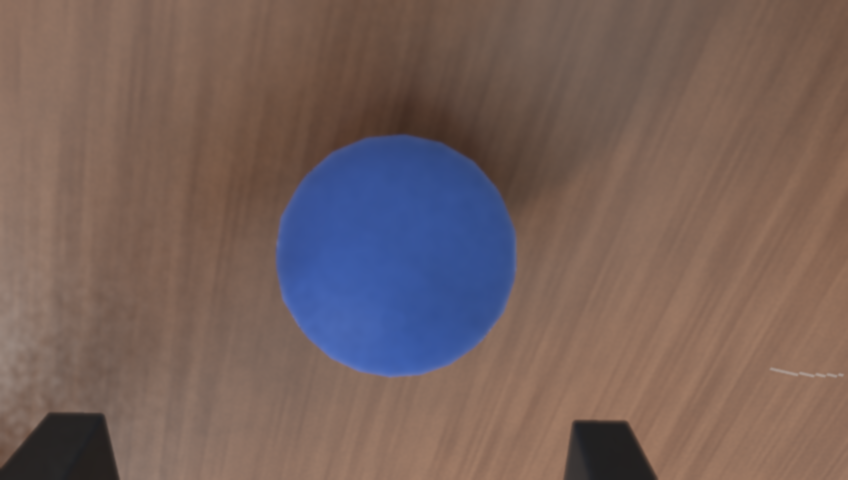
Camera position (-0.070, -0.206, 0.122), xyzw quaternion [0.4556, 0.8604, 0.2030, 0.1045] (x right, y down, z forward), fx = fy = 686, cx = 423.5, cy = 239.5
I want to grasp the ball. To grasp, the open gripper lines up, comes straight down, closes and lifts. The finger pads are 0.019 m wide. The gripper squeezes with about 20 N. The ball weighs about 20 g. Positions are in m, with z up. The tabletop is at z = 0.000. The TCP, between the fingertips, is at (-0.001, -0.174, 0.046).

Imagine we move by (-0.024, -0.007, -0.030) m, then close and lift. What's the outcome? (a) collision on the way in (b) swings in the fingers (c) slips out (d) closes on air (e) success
e
